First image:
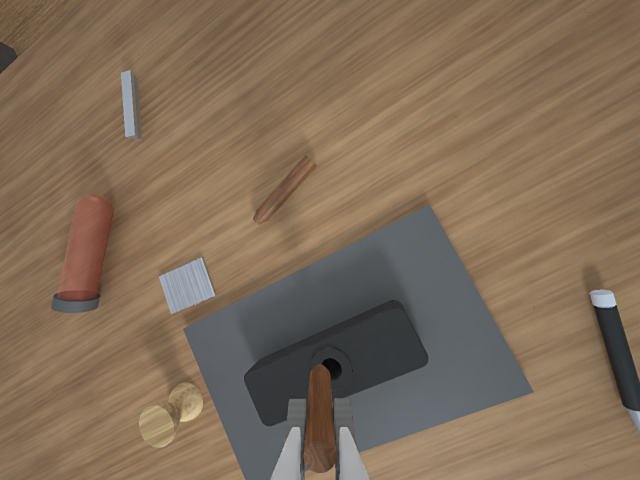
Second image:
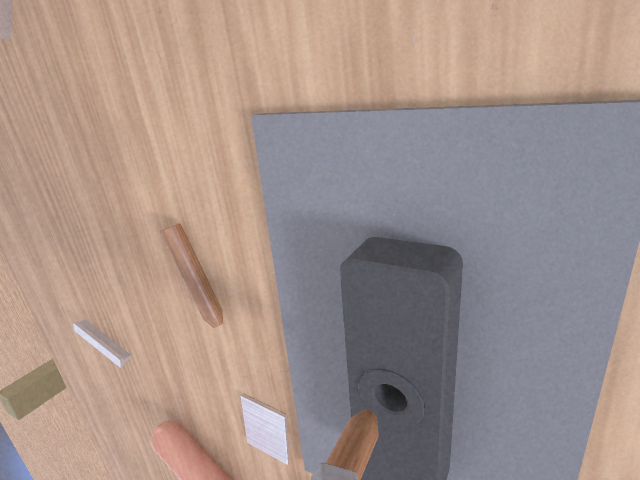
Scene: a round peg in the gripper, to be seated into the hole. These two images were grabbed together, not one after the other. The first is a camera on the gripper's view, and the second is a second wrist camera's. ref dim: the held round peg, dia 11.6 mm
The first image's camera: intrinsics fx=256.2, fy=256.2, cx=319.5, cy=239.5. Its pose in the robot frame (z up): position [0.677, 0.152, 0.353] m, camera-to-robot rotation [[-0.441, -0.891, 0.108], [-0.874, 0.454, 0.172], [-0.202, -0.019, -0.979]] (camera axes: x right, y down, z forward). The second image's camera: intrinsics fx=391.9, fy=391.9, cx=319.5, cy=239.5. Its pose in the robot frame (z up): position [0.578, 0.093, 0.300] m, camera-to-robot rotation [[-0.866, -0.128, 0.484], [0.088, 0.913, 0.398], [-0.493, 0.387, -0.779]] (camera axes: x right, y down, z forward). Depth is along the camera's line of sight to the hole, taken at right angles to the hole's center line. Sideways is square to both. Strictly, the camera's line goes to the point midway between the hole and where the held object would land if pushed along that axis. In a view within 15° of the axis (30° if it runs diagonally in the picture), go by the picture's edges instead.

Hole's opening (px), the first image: (330, 369)
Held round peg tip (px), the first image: (320, 370)
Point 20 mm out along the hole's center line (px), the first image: (324, 386)
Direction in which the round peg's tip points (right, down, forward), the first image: [0.00, 0.01, 1.00]
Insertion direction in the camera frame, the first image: [0.20, 0.02, 0.98]
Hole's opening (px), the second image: (389, 399)
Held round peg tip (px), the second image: (368, 417)
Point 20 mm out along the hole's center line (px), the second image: (368, 440)
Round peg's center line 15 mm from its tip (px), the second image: (355, 445)
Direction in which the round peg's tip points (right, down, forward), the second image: [0.41, -0.23, 0.88]
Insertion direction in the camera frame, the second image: [0.49, -0.39, 0.78]
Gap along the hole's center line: 0.87 cm
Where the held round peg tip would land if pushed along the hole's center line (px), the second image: (377, 401)
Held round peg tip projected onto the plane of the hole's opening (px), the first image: (322, 363)
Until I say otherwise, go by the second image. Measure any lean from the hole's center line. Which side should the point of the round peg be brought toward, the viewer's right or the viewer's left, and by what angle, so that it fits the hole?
The viewer's right, 2°
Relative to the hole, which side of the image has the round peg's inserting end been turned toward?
Left
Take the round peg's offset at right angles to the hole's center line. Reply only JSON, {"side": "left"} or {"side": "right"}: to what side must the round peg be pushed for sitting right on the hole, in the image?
{"side": "right"}
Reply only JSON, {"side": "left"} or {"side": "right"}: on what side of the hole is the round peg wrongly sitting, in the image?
{"side": "left"}
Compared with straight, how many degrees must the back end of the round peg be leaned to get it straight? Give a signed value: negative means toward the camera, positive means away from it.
+12°
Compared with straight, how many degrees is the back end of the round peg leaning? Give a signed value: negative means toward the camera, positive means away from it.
-12°
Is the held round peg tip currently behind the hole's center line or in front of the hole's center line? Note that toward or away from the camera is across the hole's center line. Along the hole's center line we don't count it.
Behind
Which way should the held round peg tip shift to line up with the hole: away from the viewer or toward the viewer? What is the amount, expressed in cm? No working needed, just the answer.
0.47 cm toward
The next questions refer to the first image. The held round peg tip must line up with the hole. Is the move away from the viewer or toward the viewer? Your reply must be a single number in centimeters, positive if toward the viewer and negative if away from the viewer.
-0.12
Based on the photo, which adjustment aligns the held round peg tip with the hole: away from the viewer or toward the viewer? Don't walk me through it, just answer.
Away
